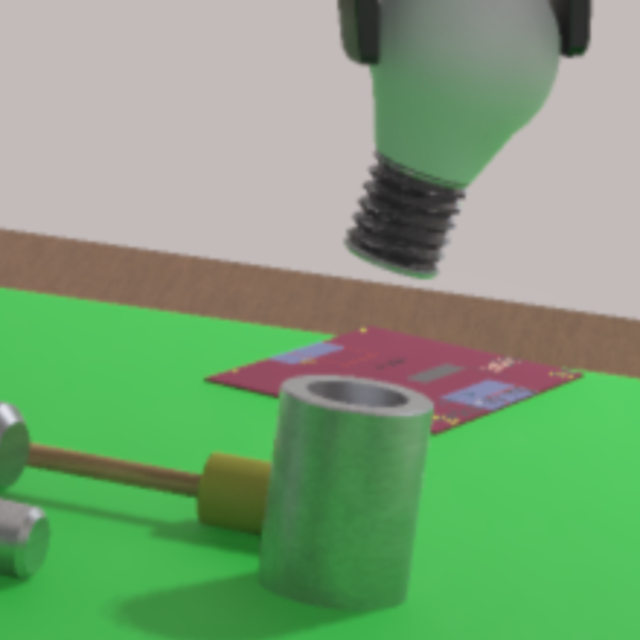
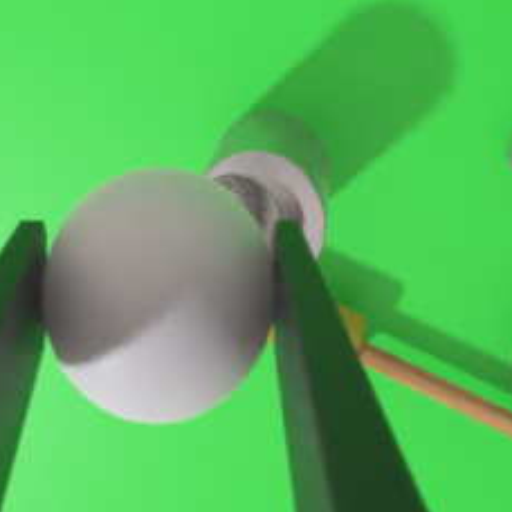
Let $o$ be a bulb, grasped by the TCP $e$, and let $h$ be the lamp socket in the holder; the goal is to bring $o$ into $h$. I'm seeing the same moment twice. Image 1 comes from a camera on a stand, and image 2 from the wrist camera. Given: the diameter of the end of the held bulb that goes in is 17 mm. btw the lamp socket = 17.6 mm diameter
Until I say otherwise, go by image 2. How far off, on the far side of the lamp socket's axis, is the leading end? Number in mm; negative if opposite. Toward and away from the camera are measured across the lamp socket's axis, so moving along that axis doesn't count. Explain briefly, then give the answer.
Image 2: leading end at (239, 222), lamp socket at (257, 220)
Image 1: leading end at (389, 260), lamp socket at (357, 393)
Let g be the gap along the axis, d the offset away from image 2's camera, and s the offset to the right in image 2
s ≈ -3.0 mm
In image 2 it looks 1.2 mm out along the axis: 0.33 g + 0.94 d + 0.02 s = 1.2
In image 1 it looks 22.2 mm out along the axis: 0.98 g + 0.22 d + 0.02 s = 22.2
Solving: g = 24.3 mm, d = -7.2 mm
So: -7.2

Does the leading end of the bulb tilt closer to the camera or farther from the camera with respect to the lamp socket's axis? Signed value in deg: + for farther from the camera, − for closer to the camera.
1

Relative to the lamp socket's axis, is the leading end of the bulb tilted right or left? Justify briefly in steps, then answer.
Leading end at (239, 222)
50 mm back along its center line: (117, 323)
If it were straight, that would be at (192, 367)
The difference has a component of 85.8 px left
At about 8.48 px/mm, that's 85.8 / 8.48 = 10.1 mm
Its rear end leans asin(10.1 / 50) = 12° that way, so its leading end points right
So: right

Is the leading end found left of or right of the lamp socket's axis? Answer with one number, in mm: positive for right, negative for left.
-3.0
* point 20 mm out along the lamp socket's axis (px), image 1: (373, 276)
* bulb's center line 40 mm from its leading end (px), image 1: (471, 28)
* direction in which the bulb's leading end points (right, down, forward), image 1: [-0.33, 0.89, 0.33]
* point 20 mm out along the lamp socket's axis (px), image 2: (247, 260)
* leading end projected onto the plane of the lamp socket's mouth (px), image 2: (253, 179)
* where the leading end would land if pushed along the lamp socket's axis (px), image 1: (370, 405)

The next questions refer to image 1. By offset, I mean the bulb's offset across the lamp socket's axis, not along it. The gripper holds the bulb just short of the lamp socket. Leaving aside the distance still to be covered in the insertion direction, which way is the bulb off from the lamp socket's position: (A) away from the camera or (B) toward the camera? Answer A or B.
B

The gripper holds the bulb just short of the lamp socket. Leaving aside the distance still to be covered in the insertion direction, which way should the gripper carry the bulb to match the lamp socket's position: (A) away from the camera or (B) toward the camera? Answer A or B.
A
